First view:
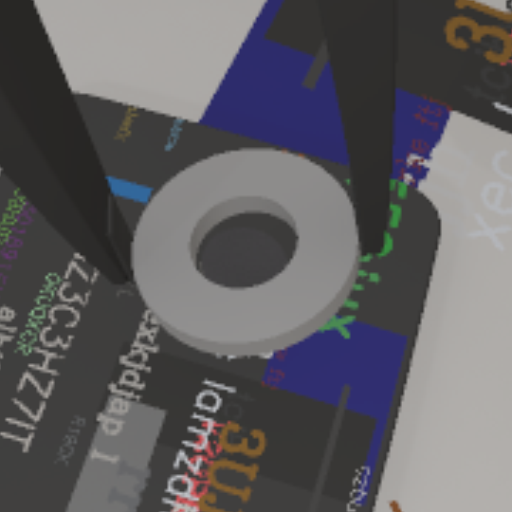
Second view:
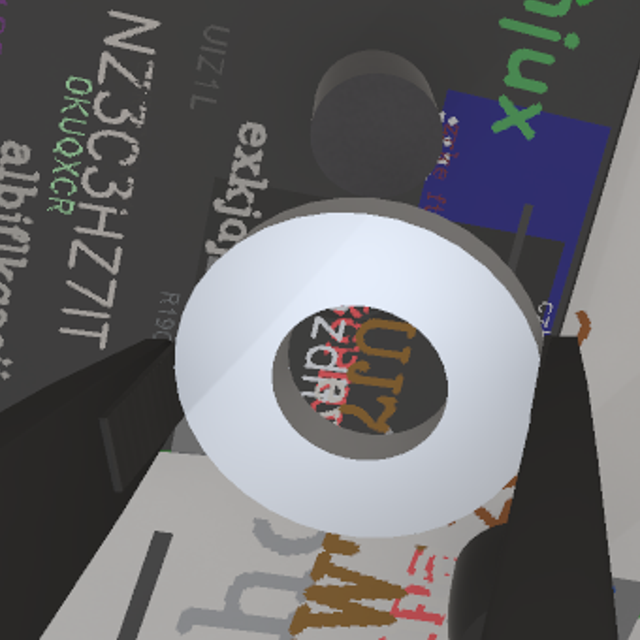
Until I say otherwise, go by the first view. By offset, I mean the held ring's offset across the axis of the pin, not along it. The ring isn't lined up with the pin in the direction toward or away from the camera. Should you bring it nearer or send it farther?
Farther
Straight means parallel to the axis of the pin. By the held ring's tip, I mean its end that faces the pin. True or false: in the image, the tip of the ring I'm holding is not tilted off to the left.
True
